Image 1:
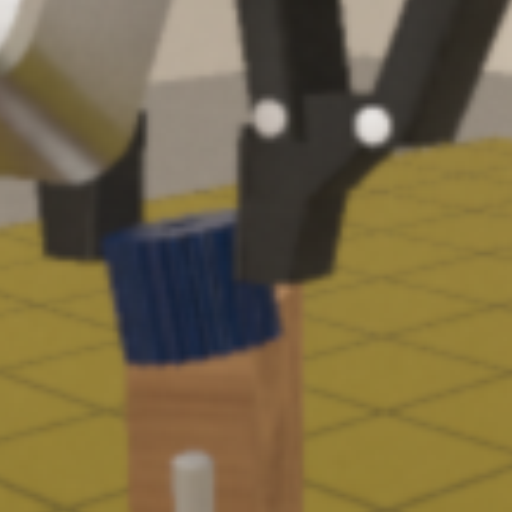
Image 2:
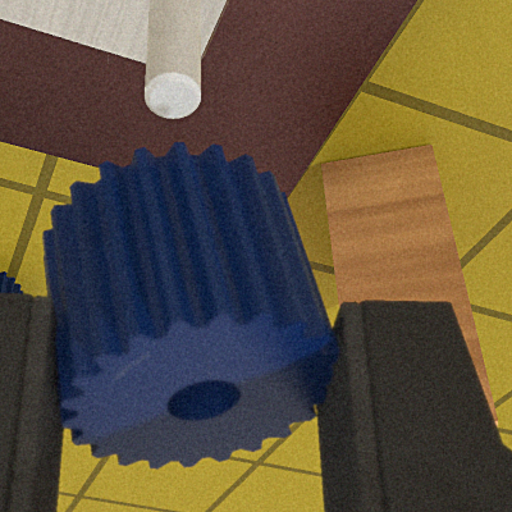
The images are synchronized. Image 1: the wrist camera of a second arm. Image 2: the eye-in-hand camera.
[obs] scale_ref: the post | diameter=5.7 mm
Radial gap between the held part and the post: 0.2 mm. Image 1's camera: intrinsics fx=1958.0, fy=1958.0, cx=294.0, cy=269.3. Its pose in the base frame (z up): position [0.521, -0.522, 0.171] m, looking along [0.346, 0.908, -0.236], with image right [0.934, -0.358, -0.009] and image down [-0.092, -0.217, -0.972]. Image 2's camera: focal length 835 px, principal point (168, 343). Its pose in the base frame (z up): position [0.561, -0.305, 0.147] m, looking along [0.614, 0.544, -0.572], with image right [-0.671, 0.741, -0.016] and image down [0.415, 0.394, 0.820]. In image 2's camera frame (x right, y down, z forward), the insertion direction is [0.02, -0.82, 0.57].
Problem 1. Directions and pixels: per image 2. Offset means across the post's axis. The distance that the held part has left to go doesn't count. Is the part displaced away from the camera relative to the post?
Yes
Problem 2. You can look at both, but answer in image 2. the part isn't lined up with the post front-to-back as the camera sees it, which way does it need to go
forward, toward the camera
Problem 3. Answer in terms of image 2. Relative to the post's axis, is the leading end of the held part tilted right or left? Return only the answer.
Left
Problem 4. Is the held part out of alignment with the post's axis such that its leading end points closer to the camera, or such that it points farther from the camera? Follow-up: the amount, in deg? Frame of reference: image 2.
0 degrees
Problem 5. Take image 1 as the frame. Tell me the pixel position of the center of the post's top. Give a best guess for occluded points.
(193, 458)
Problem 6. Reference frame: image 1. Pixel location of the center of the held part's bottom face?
(204, 346)
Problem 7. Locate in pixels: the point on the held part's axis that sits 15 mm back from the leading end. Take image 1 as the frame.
(185, 244)
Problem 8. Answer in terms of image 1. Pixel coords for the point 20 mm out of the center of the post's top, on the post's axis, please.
(190, 322)
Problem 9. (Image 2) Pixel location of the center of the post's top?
(172, 99)
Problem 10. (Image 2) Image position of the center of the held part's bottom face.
(167, 238)
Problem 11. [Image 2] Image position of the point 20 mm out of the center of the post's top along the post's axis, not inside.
(169, 250)
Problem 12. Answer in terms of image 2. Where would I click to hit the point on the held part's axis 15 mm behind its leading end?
(197, 372)
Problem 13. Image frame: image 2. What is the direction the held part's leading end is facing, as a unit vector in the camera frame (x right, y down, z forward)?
[-0.17, -0.81, 0.57]
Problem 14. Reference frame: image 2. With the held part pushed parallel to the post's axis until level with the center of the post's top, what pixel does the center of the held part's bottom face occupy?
(169, 125)
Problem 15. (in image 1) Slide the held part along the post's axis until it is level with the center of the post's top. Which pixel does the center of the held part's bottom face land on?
(206, 451)
